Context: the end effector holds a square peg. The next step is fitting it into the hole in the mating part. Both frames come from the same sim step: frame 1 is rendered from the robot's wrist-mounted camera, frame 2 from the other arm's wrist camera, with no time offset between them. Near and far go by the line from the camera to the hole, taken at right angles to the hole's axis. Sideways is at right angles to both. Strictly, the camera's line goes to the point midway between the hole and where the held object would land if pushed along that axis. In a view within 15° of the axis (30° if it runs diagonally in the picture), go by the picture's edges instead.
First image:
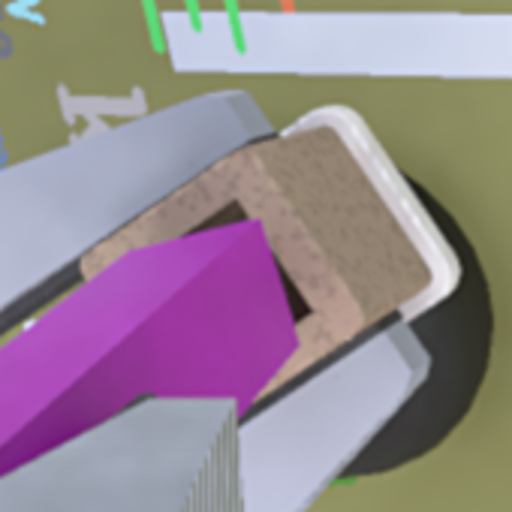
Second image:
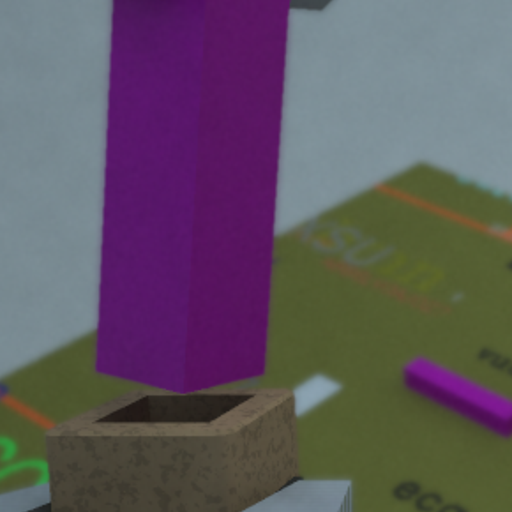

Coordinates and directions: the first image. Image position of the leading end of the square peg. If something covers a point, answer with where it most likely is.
[215, 298]
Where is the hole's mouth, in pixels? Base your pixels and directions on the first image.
[220, 292]
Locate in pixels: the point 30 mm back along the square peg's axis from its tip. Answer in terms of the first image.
[77, 428]
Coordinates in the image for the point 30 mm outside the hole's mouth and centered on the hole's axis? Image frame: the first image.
[55, 369]
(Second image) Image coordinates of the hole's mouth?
[177, 408]
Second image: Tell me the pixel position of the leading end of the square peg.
[182, 373]
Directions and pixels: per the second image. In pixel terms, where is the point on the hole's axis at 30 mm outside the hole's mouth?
[155, 99]
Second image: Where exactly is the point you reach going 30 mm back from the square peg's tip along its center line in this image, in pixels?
[199, 66]
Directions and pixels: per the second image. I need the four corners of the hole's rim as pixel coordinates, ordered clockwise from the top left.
[91, 422], [148, 395], [256, 394], [209, 422]
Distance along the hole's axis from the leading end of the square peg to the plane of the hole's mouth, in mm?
3 mm
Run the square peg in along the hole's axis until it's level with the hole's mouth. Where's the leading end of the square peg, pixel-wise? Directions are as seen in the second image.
[184, 406]
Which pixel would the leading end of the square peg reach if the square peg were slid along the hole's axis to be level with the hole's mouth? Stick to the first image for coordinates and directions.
[230, 291]
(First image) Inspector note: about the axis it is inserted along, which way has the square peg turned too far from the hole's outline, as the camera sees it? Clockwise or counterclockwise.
clockwise
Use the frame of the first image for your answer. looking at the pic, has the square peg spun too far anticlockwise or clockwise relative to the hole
clockwise
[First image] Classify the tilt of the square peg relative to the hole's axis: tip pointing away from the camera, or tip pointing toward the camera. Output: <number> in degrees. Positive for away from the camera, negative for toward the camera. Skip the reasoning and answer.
+1
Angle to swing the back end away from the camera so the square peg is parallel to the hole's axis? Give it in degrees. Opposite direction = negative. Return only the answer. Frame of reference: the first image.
+1
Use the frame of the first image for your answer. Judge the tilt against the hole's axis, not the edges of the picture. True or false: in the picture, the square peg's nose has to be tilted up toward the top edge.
False
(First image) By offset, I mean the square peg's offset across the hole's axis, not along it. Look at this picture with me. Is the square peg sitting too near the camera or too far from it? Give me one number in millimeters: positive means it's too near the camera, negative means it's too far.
+1 mm
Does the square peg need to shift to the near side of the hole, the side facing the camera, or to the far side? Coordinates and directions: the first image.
far
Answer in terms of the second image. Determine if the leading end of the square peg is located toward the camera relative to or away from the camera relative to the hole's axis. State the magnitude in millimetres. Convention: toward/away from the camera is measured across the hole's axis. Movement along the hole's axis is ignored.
away, 1 mm
